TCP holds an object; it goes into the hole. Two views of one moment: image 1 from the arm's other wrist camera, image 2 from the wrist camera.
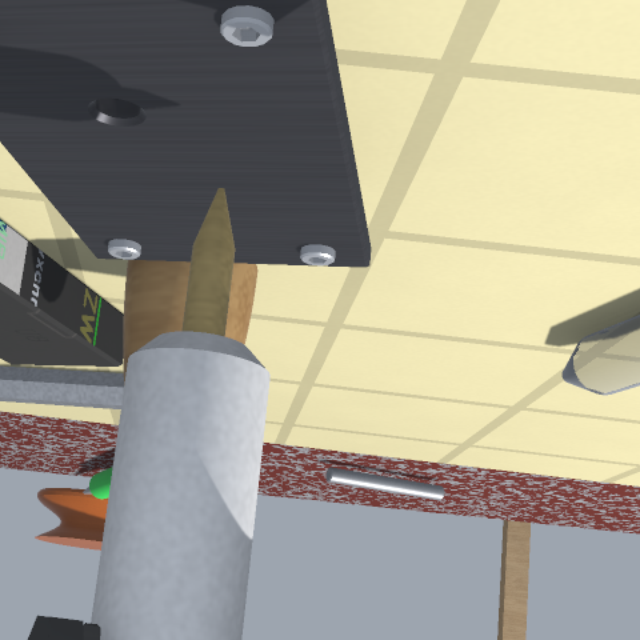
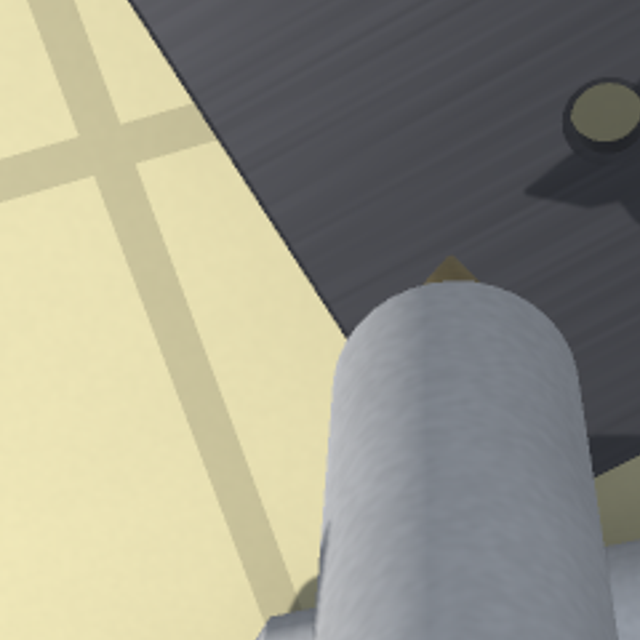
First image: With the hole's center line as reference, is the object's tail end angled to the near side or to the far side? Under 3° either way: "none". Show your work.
Leading end at (221, 189)
30 mm back along its center line: (178, 535)
If it were straight, that would be at (180, 536)
The difference has a component of 0.2 px to the near side
At about 1.39 px/mm, that's 0.2 / 1.39 = 0.1 mm
Its tail end leans asin(0.1 / 30) = 0° that way
Answer: none
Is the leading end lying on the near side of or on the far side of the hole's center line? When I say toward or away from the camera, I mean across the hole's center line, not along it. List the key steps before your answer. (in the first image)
The first image: leading end at (221, 189), hole at (116, 112)
The second image: leading end at (450, 259), hole at (609, 121)
Let g be the gap along the axis, d the offset away from the first image's camera, and s the offset to the right in the first image
s ≈ 10.0 mm
In the first image it looks 5.0 mm out along the axis: 0.9 g + 0.44 d - 0.02 s = 5.0
In the second image it looks 5.5 mm out along the axis: 0.34 g - 0.94 d - 0.01 s = 5.5
Solving: g = 7.4 mm, d = -3.3 mm
Answer: Near side
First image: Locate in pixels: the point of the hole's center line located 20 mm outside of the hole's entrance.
(86, 323)
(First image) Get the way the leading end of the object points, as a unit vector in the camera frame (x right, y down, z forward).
[0.13, -0.96, 0.25]
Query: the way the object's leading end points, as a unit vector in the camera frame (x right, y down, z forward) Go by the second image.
[-0.02, -0.34, 0.94]
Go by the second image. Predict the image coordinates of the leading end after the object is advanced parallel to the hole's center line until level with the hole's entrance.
(449, 209)
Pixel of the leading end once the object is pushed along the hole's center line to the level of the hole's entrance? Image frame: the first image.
(230, 111)
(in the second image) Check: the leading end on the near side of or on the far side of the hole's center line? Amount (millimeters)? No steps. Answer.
Far side, 4.2 mm
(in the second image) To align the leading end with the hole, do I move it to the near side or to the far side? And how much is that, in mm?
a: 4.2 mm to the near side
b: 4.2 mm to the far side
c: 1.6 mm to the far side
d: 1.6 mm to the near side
a
